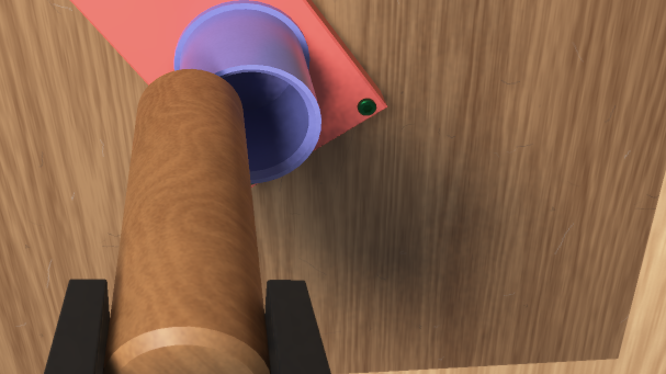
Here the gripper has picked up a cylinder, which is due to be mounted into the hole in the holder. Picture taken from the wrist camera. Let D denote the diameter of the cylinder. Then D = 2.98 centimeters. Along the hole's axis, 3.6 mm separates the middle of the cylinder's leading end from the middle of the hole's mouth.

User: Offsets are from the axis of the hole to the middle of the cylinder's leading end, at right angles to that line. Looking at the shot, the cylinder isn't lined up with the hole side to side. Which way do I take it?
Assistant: Right
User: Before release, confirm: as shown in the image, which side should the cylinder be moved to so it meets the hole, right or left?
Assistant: Right
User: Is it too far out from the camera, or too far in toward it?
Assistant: Too far in toward the camera, 9.0 mm.
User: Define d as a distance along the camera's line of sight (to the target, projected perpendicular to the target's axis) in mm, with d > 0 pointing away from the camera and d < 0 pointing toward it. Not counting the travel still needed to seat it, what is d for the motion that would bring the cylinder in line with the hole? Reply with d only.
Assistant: 9.0
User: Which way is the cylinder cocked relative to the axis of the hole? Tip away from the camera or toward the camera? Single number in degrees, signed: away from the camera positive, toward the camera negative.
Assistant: 0
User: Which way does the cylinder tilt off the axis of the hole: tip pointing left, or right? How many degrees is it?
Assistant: 0°
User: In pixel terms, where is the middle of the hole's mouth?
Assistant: [249, 127]
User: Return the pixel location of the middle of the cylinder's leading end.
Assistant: [189, 111]
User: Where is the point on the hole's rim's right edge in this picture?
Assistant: [309, 123]
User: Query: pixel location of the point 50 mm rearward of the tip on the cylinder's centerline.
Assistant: [188, 231]
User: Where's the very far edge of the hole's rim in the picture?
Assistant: [251, 175]
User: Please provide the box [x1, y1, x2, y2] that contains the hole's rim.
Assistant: [189, 75, 309, 175]
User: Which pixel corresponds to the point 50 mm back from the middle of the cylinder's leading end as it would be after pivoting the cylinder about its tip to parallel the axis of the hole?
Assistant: [190, 231]
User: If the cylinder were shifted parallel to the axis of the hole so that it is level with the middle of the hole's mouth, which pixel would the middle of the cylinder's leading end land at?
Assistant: [189, 104]
